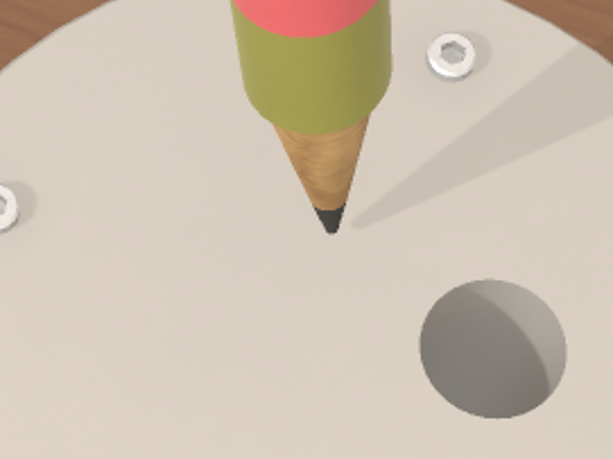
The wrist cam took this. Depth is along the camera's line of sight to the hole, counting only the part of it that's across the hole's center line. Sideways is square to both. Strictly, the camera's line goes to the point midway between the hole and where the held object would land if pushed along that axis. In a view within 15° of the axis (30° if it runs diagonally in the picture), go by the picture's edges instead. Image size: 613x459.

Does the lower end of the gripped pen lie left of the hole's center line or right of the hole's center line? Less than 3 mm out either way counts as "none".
Left
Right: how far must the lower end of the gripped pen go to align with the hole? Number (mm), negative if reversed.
16.0
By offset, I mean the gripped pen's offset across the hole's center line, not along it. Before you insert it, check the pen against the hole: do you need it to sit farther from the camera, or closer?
Closer
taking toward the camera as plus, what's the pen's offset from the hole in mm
-4.0 mm
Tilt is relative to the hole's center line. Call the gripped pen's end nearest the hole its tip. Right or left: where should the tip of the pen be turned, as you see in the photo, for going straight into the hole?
left
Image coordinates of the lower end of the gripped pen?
(331, 228)
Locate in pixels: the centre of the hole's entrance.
(493, 348)
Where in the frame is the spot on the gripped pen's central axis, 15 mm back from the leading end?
(322, 134)
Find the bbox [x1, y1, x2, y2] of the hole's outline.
[419, 279, 566, 418]
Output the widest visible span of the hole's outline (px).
149
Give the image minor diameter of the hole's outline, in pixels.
136
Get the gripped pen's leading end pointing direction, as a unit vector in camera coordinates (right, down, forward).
[0.12, 0.33, 0.94]
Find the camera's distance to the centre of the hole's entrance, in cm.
16.5 cm
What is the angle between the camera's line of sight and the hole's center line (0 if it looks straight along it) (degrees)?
23
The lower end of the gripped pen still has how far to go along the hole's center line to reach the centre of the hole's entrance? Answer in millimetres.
1.8 mm
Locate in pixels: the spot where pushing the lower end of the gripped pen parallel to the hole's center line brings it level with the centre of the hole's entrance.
(329, 237)
